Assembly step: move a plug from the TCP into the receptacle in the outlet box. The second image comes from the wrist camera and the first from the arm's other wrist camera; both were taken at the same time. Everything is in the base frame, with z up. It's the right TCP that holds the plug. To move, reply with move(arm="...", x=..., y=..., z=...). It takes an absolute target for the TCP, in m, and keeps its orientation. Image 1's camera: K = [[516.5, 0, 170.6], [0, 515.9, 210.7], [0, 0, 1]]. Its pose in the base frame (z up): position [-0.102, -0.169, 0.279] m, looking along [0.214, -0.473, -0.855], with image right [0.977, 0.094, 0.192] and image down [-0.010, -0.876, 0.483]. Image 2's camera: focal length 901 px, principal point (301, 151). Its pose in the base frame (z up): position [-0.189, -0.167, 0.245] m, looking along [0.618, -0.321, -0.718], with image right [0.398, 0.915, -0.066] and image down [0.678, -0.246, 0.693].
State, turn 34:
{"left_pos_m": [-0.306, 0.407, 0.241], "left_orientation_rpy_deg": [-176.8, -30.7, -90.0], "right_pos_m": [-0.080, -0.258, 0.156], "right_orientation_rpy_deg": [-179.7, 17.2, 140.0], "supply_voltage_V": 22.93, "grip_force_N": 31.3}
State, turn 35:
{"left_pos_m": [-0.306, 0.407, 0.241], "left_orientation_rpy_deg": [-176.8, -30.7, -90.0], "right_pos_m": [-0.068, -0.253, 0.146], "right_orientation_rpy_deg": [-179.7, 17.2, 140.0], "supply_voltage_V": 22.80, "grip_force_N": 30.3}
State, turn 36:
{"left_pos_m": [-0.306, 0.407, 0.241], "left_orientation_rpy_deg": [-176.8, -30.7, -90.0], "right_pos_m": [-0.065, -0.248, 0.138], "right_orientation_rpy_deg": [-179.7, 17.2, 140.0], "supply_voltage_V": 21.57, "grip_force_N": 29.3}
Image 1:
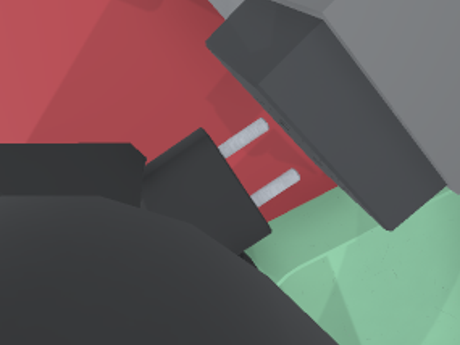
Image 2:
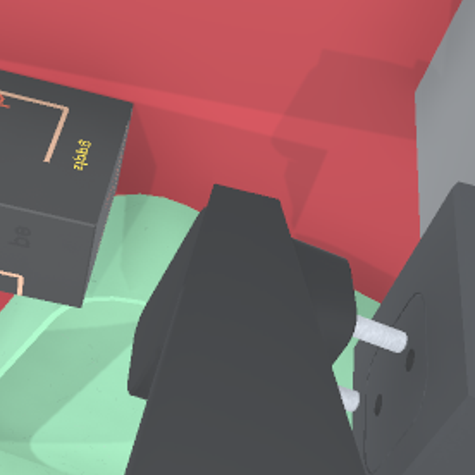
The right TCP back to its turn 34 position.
move(arm="right", x=-0.080, y=-0.258, z=0.156)
